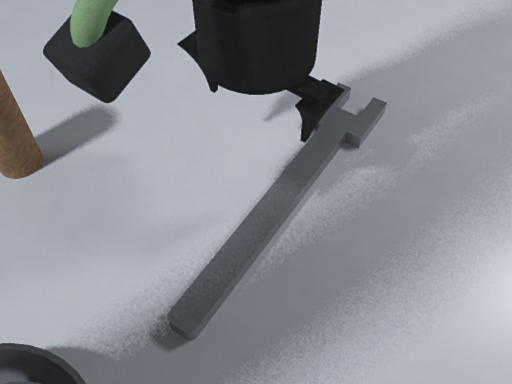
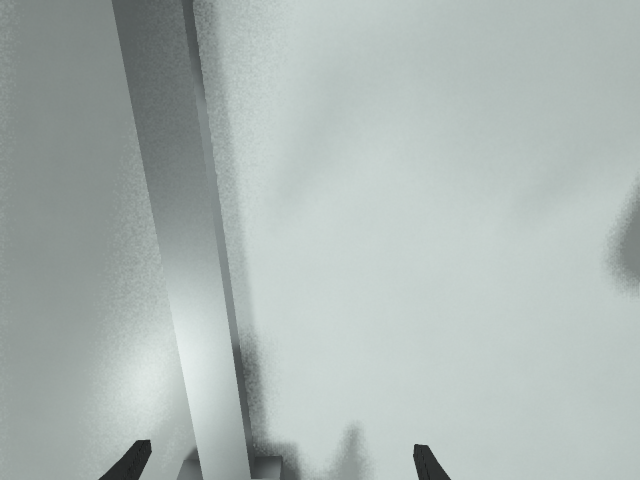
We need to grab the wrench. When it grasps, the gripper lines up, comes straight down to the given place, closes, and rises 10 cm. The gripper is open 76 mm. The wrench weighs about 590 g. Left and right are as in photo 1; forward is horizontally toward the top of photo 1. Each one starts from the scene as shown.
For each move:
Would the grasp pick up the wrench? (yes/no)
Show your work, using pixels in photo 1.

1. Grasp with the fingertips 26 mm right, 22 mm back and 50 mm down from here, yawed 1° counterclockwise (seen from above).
Open fingertips: [252, 160] and [335, 208]
Their height above the table: 9 mm
Way in: clear.
The fingers overlap it by 4 mm from their tips.
Width at the pads: 20 mm
Once gripped, the pads press on it head-on.
Weight: about 590 g
Center of mass: [292, 185], 1 mm horizontally from the middle of where it's gripped
The pads can hold that.
Answer: yes

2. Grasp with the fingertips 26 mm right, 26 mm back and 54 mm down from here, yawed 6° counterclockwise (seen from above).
Open fingertips: [249, 170] and [337, 212]
Their height above the table: 5 mm
Way in: clear.
The fingers overlap it by 8 mm from their tips.
Width at the pads: 20 mm
Once gripped, the pads press on it head-on.
Weight: about 590 g
Center of mass: [292, 185], 4 mm horizontally from the middle of where it's gripped
The pads can hold that.
Answer: yes

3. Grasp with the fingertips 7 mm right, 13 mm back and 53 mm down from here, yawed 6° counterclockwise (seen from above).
Open fingertips: [225, 156] and [310, 197]
Their height above the table: 6 mm
Way in: clear.
The fingers overlap it by 6 mm from their tips.
Width at the pads: 20 mm
Once gripped, the pads press on it head-on.
Weight: about 590 g
Center of mass: [292, 185], 3 mm horizontally from the middle of where it's gripped
The pads can hold that.
Answer: yes

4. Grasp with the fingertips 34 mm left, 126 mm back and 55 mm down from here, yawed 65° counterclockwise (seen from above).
Open fingertips: [149, 342] and [258, 290]
Their height above the table: 5 mm
Way in: clear.
The fingers overlap it by 8 mm from their tips.
They meet a corner or a slope.
That's too steep for friction to hold.
Answer: no

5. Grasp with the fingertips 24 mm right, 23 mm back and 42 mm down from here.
Open fingertips: [249, 153] and [333, 202]
Their height above the table: 18 mm
Way in: clear.
Between the pads: nothing. They close 5 mm short of it.
Answer: no

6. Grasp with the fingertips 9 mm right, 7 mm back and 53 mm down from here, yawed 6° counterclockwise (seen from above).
Open fingertips: [228, 150] and [312, 190]
Their height above the table: 6 mm
Way in: clear.
The fingers overlap it by 6 mm from their tips.
Width at the pads: 20 mm
Once gripped, the pads press on it head-on.
Weight: about 590 g
Center of mass: [292, 185], 4 mm horizontally from the middle of where it's gripped
The pads can hold that.
Answer: yes
